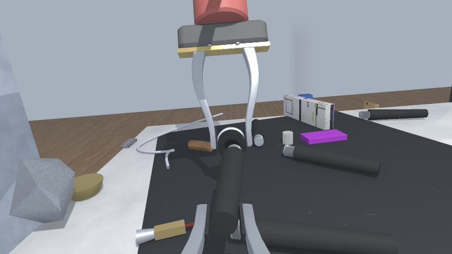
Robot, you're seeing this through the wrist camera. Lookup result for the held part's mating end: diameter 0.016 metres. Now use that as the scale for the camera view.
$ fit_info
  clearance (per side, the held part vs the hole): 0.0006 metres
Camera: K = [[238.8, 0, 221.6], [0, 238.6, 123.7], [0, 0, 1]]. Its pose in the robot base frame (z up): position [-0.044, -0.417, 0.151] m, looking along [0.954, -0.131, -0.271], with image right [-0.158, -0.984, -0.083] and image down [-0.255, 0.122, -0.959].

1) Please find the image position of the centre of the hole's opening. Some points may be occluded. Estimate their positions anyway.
[231, 147]
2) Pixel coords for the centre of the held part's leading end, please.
[234, 151]
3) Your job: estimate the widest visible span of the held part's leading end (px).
14 px
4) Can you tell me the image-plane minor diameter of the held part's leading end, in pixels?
13 px
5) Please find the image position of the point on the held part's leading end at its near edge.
[233, 144]
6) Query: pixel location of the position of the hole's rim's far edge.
[232, 154]
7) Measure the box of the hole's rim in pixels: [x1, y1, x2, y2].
[224, 140, 239, 154]
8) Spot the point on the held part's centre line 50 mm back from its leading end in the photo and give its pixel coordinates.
[231, 172]
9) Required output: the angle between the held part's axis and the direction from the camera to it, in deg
21°
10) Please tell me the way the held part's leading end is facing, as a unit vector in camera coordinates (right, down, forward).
[0.10, -0.25, 0.96]
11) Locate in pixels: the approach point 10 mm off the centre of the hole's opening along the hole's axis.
[232, 150]
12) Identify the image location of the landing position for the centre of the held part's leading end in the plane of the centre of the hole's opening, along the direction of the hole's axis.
[233, 145]
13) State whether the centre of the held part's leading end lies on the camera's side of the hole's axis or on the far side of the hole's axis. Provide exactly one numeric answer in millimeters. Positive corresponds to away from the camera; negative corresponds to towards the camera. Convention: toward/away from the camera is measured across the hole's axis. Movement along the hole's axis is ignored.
-2
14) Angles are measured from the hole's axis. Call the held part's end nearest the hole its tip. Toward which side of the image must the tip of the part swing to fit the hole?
Left
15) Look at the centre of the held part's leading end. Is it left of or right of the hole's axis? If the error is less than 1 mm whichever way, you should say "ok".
right
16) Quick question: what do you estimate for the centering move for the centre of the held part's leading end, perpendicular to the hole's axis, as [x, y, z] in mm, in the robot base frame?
[0.3, 2.1, -1.8]
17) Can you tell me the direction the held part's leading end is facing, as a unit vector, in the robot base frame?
[0.97, -0.26, -0.03]
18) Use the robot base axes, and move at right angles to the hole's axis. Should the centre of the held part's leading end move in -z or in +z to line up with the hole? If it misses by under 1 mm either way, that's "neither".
-z
